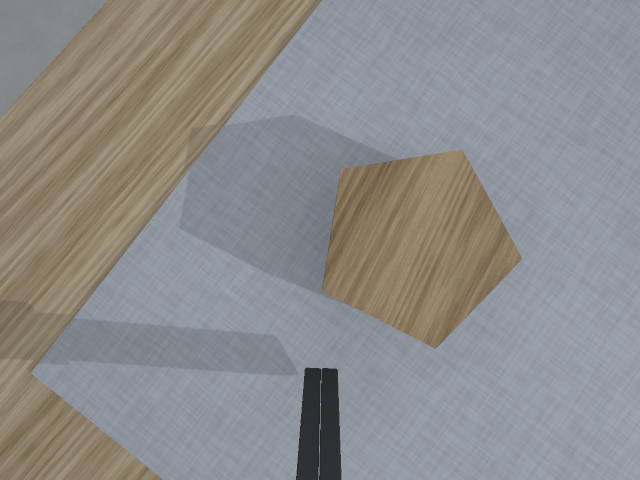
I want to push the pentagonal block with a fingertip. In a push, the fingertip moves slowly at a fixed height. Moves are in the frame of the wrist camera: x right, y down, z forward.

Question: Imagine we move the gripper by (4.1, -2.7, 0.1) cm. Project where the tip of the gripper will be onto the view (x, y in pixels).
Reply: (434, 303)

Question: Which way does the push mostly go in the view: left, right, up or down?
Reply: right

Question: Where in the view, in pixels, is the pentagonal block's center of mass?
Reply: (405, 245)

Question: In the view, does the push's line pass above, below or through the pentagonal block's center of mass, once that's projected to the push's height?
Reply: Below it

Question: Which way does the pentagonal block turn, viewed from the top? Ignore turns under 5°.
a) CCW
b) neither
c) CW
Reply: a
